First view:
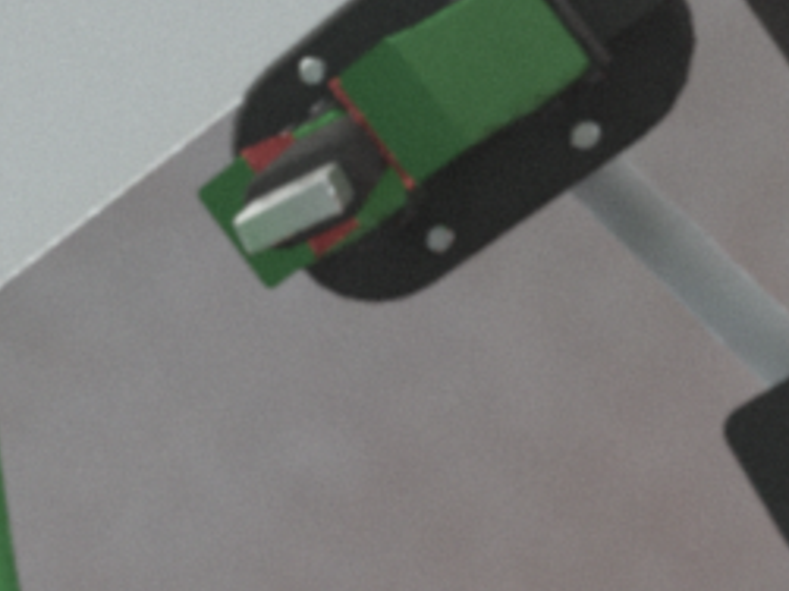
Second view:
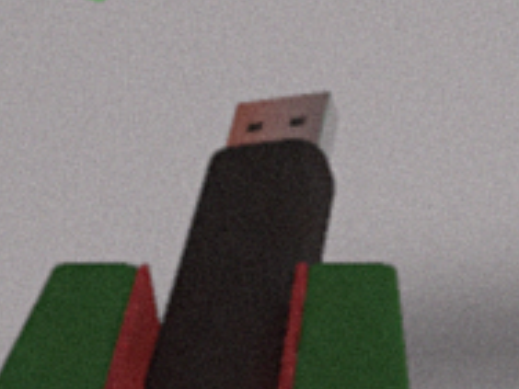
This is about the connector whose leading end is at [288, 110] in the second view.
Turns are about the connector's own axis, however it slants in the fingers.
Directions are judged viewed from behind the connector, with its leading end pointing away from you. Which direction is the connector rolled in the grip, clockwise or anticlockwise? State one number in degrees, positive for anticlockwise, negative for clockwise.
11
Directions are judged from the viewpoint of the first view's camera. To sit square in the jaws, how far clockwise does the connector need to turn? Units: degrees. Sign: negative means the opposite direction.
-11
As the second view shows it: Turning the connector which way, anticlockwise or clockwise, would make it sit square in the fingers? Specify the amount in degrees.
clockwise, 11 degrees
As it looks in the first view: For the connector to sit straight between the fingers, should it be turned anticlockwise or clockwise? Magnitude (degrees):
anticlockwise, 11 degrees
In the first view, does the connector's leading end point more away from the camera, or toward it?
toward
